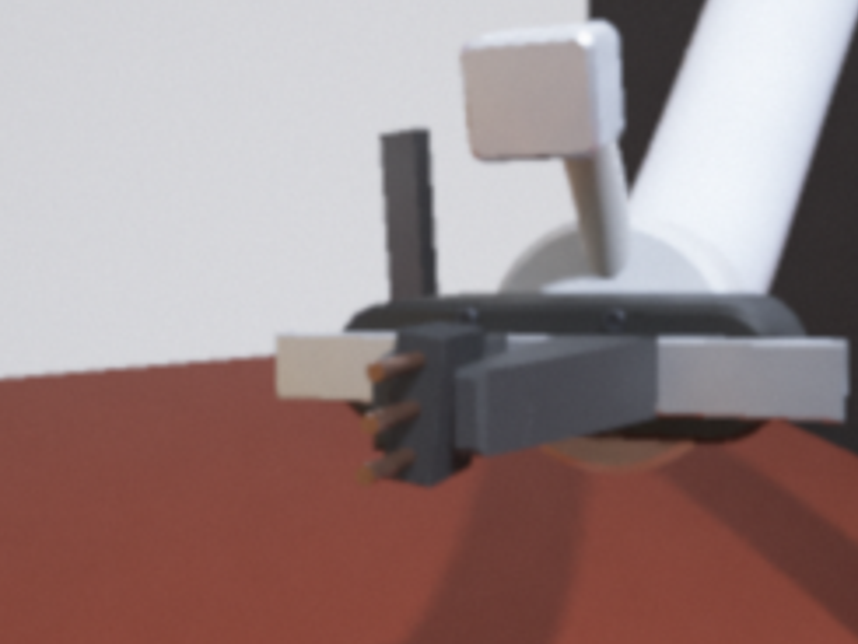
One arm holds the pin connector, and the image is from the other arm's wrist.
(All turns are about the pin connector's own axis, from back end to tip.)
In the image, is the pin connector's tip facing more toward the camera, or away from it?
toward
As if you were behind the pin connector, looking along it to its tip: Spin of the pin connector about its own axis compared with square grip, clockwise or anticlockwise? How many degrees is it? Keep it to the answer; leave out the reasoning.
anticlockwise, 7 degrees
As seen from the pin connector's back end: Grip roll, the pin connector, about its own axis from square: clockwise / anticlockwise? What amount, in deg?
anticlockwise, 7 degrees
